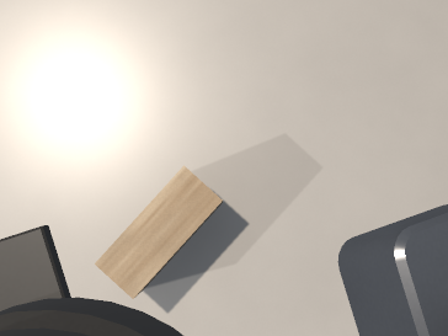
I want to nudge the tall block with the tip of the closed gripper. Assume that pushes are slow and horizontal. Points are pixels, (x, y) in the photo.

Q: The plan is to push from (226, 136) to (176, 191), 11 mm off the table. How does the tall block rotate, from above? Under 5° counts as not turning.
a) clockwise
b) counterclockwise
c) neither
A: b
